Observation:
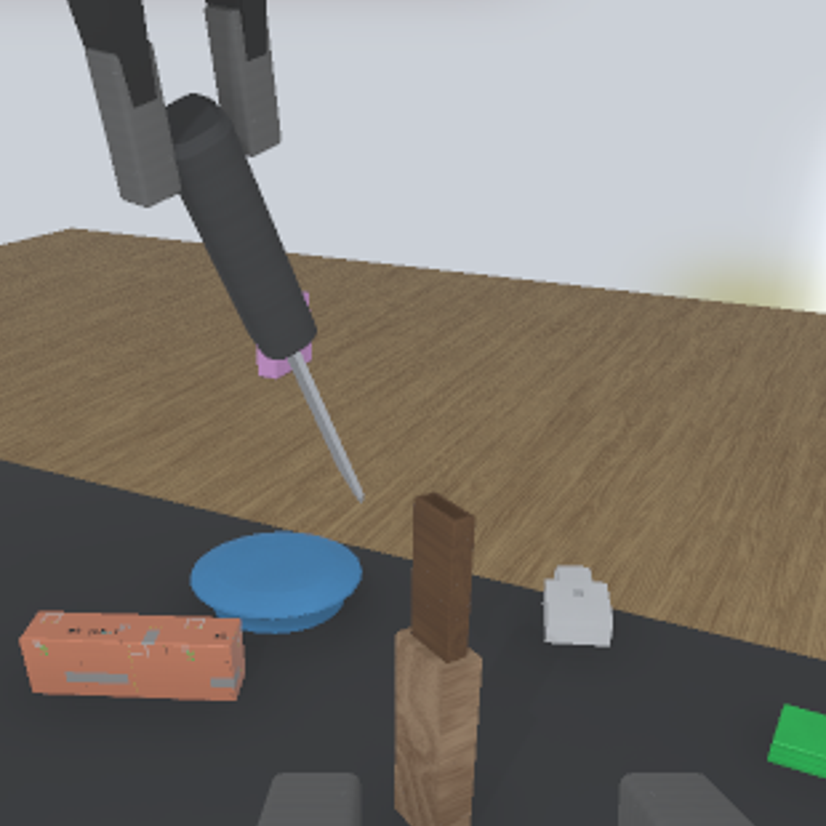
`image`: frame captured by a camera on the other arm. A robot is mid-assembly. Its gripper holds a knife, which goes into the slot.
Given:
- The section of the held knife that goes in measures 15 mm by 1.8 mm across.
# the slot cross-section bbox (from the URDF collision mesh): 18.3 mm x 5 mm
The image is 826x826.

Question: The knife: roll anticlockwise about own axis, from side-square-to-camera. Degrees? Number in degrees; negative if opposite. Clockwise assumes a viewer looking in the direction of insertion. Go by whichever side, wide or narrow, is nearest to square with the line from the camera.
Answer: 8

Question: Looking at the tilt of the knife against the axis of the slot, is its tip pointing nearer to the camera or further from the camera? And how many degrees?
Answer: 26° further

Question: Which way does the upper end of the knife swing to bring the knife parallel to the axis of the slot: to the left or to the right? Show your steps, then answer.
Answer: Tip at [358, 497]
50 mm back along its center line: [305, 381]
If it were straight, that would be at [355, 333]
The difference has a component of 45.7 px to the left
At about 3.67 px/mm, that's 45.7 / 3.67 = 12.5 mm
Its upper end leans asin(12.5 / 50) = 14° that way, so its tip points to the right
So: Right

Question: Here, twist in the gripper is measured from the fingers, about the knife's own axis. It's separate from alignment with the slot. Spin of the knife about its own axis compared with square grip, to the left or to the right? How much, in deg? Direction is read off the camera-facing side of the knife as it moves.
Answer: 26° left
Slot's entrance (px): [444, 506]
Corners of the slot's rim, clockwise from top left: [420, 497], [433, 493], [468, 515], [455, 519]
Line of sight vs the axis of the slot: 65°
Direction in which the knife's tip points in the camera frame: [0.26, 0.48, 0.84]
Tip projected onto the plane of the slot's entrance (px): [358, 503]
